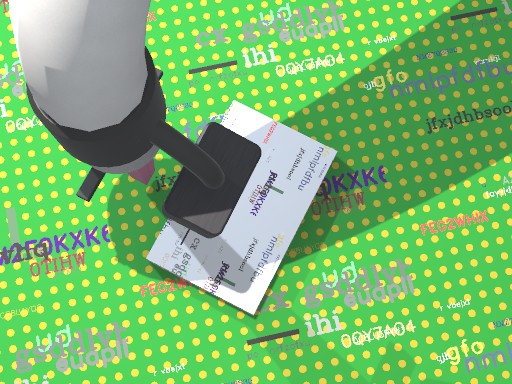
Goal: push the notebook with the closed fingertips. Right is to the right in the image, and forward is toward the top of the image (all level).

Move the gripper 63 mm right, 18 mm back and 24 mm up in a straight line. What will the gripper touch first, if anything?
Nothing
